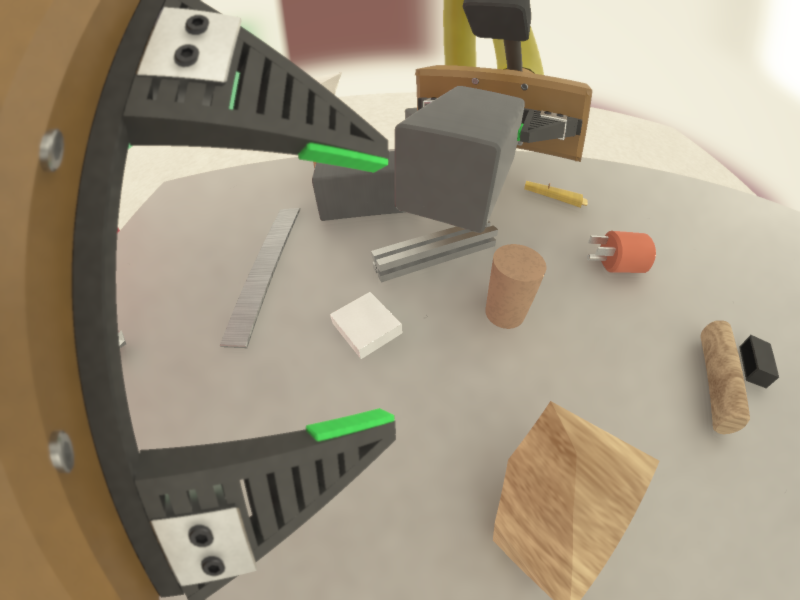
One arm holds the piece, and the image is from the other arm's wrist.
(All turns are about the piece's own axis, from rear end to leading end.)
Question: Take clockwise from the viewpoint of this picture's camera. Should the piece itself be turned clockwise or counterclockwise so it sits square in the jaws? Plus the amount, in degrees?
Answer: 6 degrees counterclockwise
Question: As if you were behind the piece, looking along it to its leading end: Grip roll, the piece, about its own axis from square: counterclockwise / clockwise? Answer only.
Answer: counterclockwise
